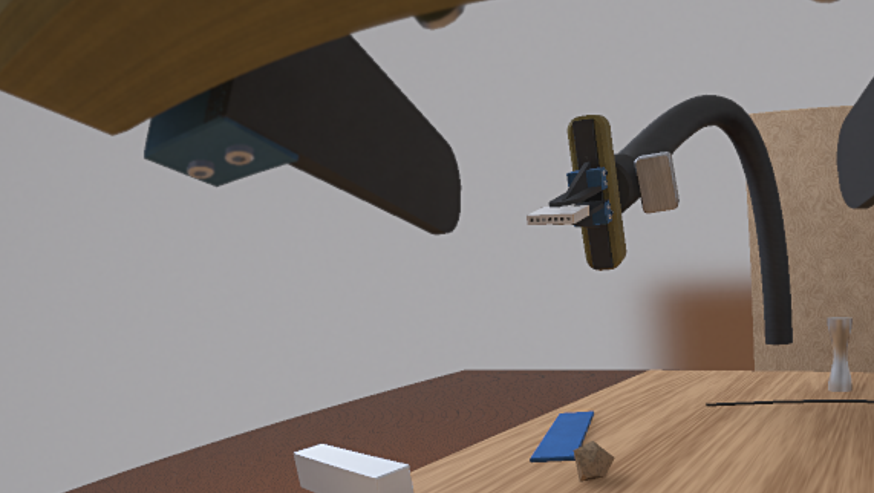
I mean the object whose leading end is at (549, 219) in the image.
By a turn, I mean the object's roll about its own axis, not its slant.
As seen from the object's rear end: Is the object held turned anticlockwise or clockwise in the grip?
Anticlockwise
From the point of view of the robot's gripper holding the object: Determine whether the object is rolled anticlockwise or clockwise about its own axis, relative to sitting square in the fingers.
Anticlockwise
